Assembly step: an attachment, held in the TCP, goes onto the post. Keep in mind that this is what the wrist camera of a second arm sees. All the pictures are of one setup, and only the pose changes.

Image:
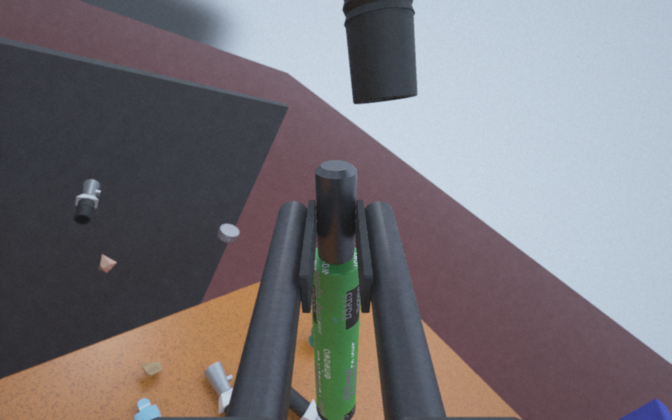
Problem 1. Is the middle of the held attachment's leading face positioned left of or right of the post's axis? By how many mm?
14.7 mm right
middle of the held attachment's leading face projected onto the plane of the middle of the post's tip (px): (379, 171)

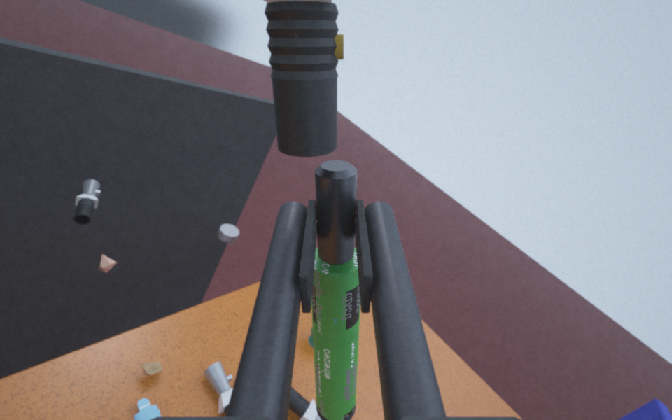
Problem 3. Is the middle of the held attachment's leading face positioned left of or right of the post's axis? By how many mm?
9.2 mm left
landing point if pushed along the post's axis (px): (308, 170)

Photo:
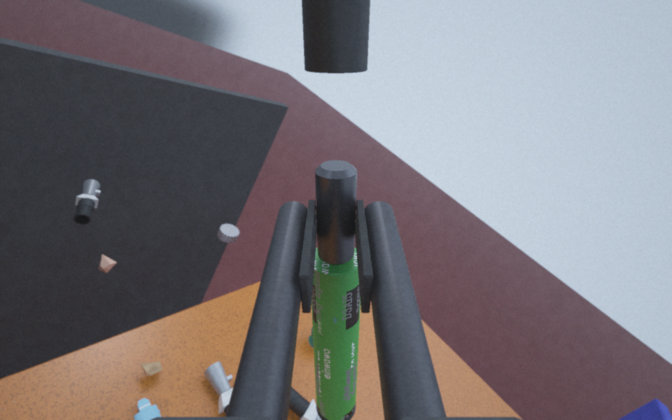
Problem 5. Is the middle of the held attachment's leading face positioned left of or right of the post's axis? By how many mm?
0.0 mm
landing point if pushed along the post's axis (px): (335, 165)

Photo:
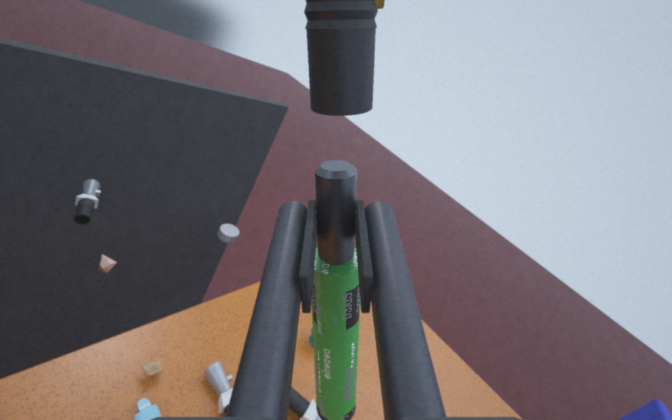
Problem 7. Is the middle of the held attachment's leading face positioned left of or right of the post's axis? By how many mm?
1.7 mm right
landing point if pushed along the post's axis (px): (341, 169)

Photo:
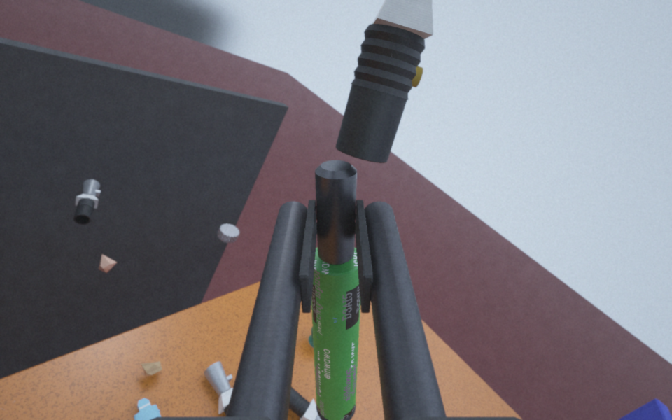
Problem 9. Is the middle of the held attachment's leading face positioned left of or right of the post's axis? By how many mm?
8.6 mm right
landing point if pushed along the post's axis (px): (360, 161)

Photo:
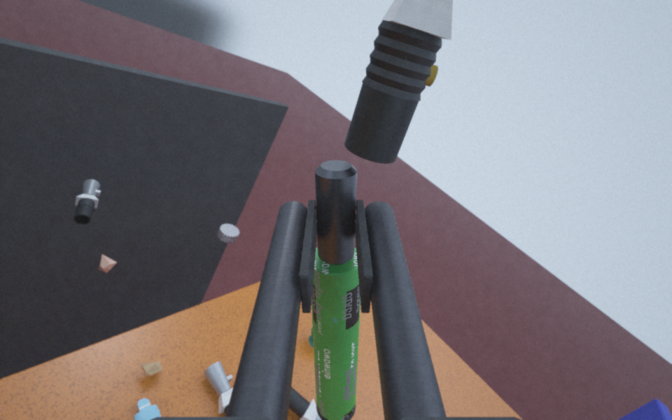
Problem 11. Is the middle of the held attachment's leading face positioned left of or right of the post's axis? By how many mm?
11.5 mm right
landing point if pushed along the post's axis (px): (369, 161)

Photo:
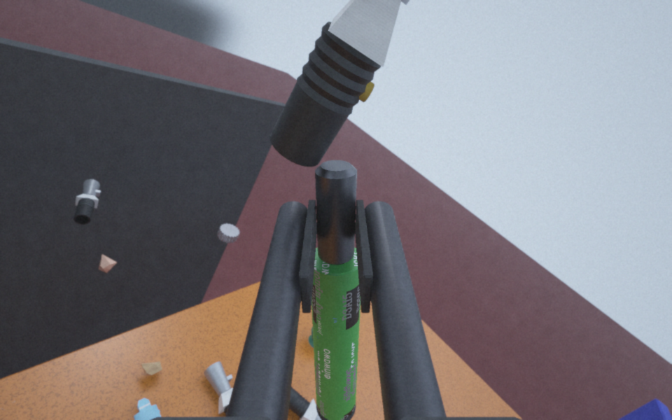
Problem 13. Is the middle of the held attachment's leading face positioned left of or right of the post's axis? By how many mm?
13.7 mm left
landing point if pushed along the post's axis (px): (296, 163)

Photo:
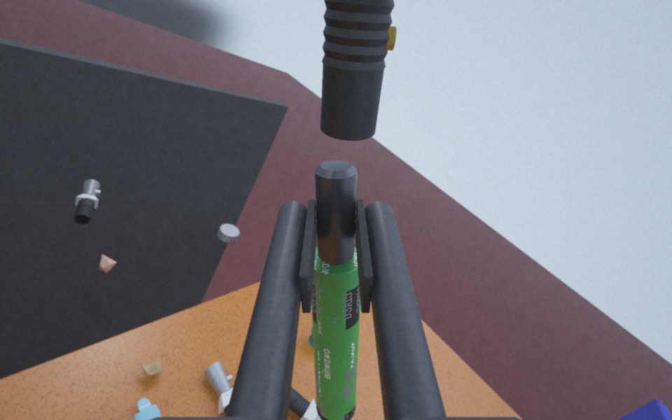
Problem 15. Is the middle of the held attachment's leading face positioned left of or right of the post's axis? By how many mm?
3.9 mm right
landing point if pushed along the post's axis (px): (347, 160)
